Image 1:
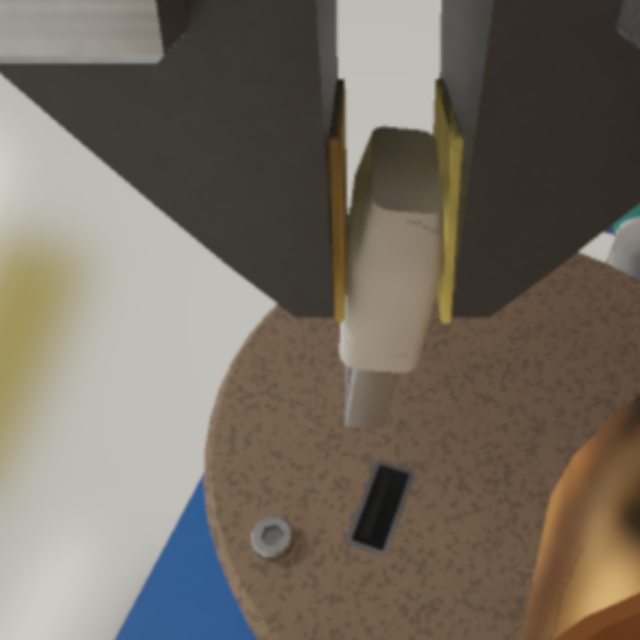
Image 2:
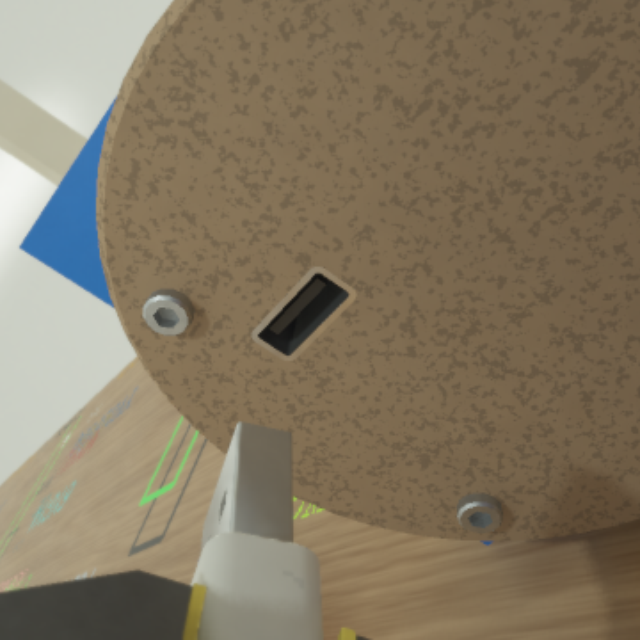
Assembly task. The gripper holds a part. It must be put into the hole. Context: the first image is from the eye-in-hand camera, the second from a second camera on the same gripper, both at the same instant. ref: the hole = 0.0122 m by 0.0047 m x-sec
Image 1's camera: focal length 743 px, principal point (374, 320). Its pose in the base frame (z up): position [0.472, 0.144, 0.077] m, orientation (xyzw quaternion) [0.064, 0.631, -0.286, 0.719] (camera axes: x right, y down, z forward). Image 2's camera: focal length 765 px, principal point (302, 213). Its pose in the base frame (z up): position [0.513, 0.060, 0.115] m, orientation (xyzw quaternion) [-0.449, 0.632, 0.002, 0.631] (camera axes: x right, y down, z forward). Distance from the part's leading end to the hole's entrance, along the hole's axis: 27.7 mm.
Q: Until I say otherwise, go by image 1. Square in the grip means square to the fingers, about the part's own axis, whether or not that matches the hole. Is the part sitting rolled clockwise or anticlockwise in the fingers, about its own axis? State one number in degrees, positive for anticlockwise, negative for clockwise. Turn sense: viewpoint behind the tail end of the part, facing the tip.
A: 0
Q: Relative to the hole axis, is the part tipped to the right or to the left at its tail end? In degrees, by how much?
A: 7° right
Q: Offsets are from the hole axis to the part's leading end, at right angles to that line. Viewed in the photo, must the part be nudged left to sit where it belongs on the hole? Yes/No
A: No
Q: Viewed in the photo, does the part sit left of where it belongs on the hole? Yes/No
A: Yes
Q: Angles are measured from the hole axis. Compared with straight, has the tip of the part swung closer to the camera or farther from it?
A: closer
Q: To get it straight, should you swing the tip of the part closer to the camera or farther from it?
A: farther
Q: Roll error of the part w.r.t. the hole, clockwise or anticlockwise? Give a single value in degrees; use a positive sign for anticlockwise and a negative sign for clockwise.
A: 20
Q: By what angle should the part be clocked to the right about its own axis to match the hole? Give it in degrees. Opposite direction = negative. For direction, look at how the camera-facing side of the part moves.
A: -20
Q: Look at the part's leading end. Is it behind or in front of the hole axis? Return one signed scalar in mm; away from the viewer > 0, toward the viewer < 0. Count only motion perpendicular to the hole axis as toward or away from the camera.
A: 3.1
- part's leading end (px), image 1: (364, 384)
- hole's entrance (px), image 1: (381, 506)
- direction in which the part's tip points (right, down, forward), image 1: [-0.13, 0.66, 0.74]
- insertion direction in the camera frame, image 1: [-0.01, 0.60, 0.80]
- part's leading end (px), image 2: (246, 478)
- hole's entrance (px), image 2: (302, 315)
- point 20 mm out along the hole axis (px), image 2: (276, 443)
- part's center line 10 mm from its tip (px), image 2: (240, 584)
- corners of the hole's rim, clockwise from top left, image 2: (317, 270), (351, 293), (288, 357), (256, 336)
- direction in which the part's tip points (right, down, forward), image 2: [-0.02, -0.44, 0.90]
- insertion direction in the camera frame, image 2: [0.12, -0.48, 0.87]
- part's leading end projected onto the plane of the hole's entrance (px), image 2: (291, 288)
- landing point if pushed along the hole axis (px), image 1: (365, 485)
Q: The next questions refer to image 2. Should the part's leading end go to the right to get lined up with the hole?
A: yes
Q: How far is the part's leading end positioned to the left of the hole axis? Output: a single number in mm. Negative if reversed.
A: 1.9
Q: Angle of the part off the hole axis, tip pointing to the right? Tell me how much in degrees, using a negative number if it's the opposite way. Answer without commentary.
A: -7
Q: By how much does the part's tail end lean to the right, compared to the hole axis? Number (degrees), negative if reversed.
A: 7
